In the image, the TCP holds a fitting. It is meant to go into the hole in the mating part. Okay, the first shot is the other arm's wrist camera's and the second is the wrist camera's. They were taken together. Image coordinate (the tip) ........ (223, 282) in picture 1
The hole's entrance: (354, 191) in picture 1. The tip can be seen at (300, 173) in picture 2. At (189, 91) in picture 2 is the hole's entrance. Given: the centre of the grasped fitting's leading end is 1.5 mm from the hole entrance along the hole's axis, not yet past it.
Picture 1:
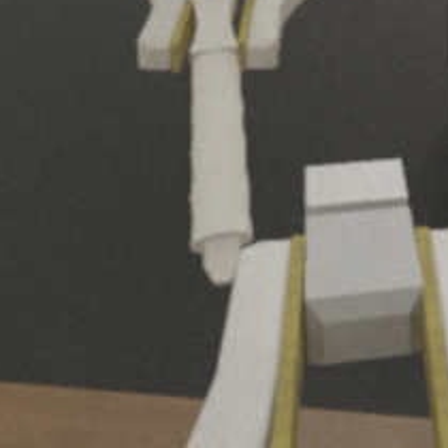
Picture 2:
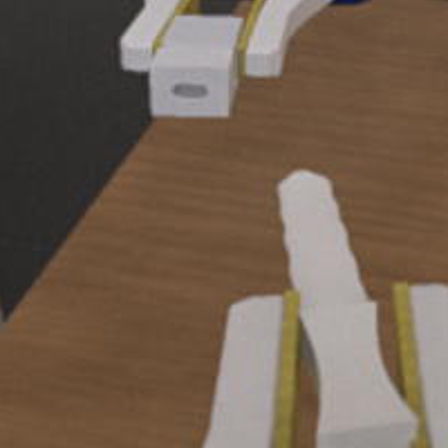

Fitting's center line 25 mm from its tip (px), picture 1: (218, 150)
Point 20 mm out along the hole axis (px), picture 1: (347, 110)
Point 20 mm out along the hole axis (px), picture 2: (165, 157)
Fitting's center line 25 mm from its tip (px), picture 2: (315, 236)
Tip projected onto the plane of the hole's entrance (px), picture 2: (301, 168)
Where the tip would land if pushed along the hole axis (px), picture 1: (222, 290)

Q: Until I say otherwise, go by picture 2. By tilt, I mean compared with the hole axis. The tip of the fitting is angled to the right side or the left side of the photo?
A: It is angled to the left side.

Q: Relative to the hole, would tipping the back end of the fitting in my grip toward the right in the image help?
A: No

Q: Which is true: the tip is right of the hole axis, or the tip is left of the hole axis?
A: Right

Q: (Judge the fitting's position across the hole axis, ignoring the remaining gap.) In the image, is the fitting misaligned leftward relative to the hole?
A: No

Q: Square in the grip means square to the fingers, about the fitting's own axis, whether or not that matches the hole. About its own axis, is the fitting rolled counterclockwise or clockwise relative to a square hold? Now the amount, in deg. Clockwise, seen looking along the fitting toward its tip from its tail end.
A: 2° clockwise

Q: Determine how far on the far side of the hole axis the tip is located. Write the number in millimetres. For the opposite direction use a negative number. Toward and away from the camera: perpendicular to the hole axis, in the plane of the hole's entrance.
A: 12

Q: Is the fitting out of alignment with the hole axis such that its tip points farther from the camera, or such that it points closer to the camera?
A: Farther

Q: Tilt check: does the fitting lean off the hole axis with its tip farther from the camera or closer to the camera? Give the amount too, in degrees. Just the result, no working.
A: 14° farther

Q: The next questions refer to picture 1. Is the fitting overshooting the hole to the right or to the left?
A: left

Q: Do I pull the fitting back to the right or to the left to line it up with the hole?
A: right

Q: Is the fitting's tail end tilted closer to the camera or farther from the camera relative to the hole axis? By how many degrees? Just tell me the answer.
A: 12° closer

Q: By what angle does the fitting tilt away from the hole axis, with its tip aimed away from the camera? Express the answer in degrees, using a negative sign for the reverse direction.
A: 12
